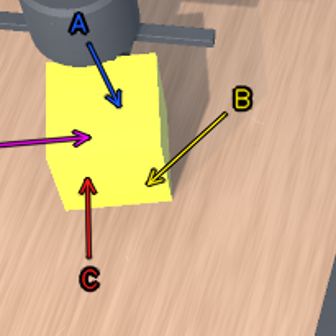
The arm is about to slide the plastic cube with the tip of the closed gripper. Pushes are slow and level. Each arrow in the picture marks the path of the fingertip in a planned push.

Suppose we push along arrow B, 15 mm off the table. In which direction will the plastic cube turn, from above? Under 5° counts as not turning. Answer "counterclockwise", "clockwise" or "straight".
clockwise
